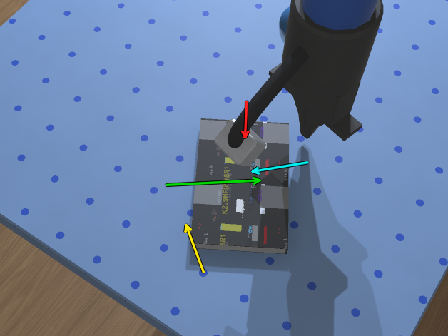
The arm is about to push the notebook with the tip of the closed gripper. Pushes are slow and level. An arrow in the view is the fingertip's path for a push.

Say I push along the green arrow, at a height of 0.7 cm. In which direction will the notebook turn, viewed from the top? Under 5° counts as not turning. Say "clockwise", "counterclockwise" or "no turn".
no turn
